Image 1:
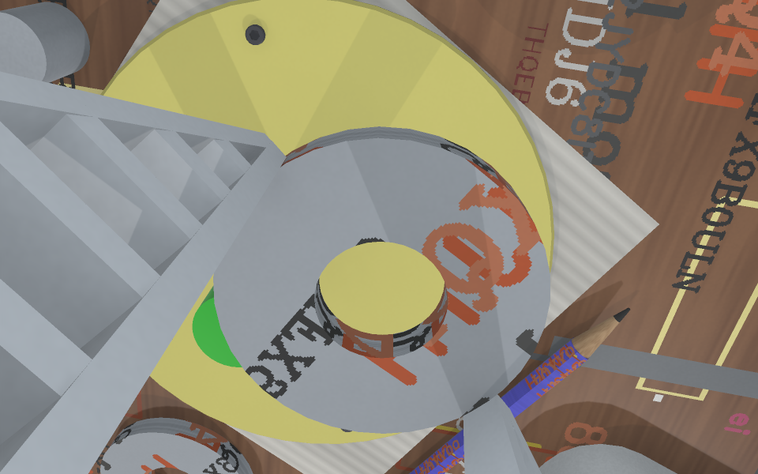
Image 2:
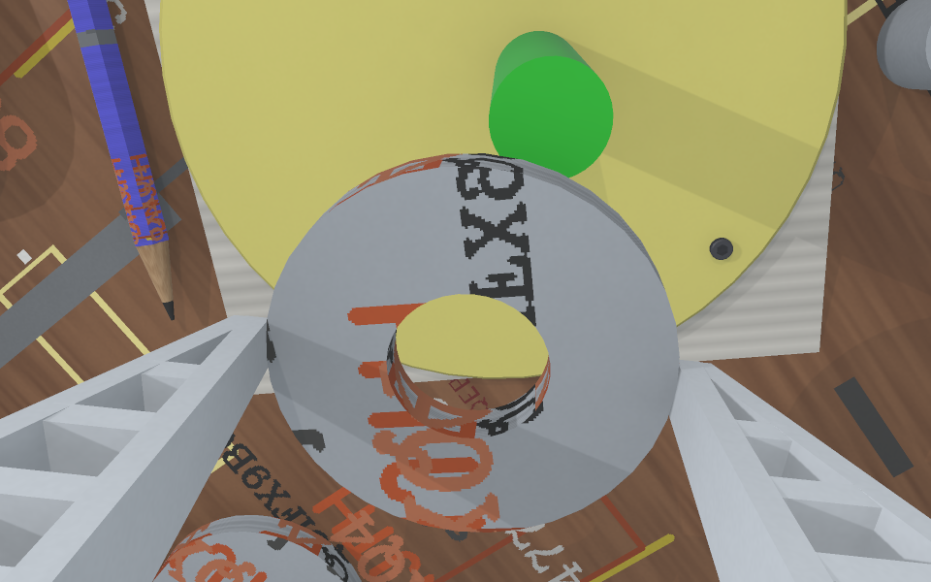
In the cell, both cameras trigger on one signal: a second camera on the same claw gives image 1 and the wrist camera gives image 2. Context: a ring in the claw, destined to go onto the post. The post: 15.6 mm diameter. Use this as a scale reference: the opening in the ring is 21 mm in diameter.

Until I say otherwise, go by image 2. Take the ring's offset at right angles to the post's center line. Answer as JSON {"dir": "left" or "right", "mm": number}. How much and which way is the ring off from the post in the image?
{"dir": "left", "mm": 10}
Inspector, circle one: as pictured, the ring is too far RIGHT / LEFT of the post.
Left
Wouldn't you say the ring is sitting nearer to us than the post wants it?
No
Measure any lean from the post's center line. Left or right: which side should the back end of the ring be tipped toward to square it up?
Right
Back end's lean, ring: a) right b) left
b
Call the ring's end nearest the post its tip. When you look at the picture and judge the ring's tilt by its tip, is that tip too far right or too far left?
The tip is too far right.
